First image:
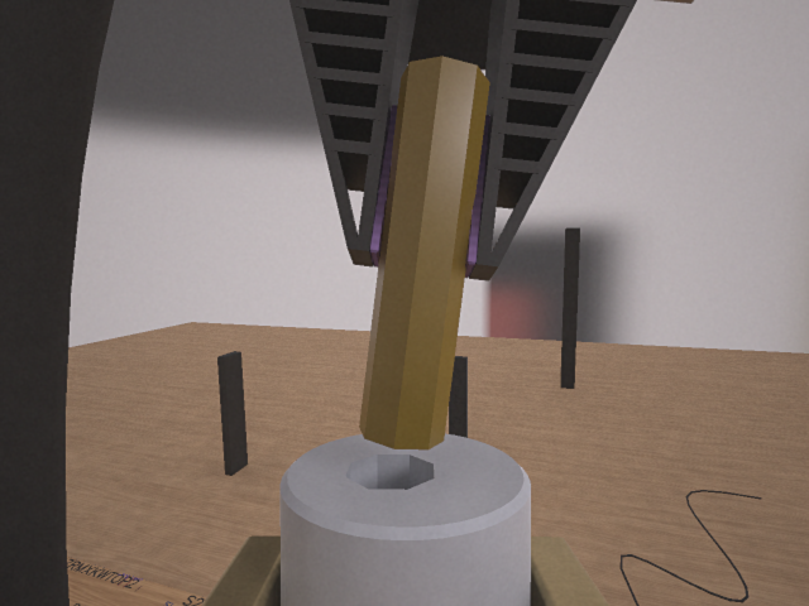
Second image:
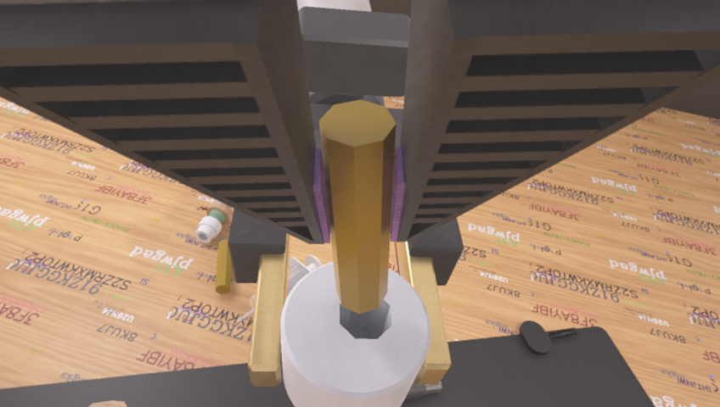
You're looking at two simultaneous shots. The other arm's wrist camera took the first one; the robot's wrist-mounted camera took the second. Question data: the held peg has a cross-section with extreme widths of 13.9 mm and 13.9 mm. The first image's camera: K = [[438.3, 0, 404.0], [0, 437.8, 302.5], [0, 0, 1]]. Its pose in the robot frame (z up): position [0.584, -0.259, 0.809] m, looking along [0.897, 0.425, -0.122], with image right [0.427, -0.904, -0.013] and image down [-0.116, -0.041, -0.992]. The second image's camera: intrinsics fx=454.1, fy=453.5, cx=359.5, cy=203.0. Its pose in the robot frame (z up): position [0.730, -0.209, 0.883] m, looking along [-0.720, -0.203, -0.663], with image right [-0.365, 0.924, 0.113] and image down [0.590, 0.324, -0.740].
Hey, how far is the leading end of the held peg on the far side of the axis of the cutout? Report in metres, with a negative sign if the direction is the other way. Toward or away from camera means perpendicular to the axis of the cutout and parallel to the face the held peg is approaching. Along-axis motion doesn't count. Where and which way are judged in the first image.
-0.0034

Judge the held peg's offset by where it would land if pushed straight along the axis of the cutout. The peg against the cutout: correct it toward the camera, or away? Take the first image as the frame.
away

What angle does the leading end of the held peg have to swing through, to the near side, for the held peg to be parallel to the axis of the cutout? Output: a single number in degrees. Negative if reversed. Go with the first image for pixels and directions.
1

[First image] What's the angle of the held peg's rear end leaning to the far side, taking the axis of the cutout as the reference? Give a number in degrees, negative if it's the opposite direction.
-1

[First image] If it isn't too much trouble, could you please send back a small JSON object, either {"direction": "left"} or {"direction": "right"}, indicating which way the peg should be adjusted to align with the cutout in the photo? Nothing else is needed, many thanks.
{"direction": "left"}

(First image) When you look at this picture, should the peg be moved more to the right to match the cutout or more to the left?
left

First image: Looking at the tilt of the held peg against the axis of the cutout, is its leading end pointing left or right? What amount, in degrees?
7 deg left

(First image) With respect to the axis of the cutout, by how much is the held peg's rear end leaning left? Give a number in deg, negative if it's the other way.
-7
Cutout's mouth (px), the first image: (390, 470)
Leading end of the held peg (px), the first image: (400, 433)
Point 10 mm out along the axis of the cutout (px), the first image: (390, 415)
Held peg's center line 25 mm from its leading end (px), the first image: (418, 290)
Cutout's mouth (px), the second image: (365, 314)
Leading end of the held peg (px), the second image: (361, 291)
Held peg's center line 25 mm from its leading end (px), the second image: (360, 237)
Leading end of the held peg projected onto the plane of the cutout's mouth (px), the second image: (358, 304)
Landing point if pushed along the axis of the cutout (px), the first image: (400, 477)
